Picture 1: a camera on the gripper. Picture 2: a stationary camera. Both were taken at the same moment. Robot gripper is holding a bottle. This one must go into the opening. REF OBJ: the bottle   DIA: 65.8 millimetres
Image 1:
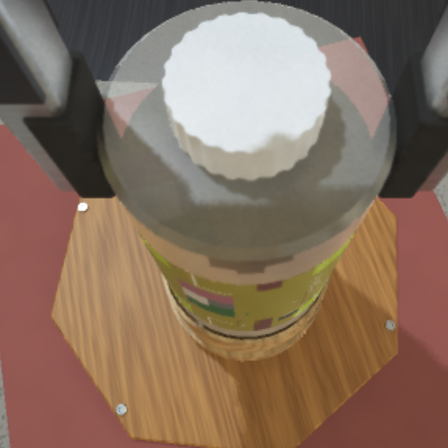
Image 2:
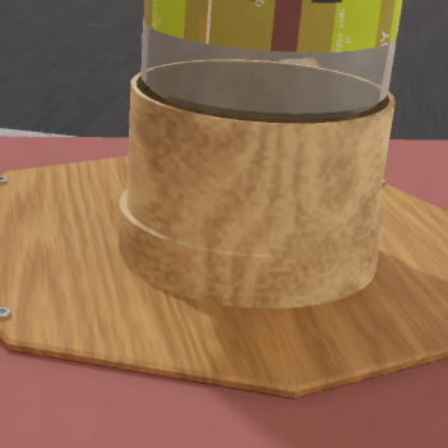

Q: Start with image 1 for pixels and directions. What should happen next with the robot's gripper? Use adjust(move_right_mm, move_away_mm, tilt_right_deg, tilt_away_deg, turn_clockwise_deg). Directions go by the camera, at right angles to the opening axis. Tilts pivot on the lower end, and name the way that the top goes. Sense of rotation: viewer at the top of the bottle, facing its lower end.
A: adjust(-0.2, 0.1, 0, 0, 0)
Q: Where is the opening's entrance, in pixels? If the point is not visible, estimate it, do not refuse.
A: [246, 255]
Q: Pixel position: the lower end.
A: [246, 255]
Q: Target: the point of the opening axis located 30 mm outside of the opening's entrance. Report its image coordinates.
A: [245, 231]
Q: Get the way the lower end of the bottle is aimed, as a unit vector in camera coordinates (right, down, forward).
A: [0.00, 0.38, 0.92]
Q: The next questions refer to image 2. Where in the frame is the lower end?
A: [262, 88]
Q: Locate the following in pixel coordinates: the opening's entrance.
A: [261, 88]
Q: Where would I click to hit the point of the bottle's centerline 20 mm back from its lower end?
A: [270, 10]
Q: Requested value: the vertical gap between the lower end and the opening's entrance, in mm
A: 0.1 mm
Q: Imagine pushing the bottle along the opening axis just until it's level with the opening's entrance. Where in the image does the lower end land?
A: [262, 88]
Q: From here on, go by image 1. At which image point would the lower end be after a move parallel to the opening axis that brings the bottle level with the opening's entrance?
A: [246, 255]
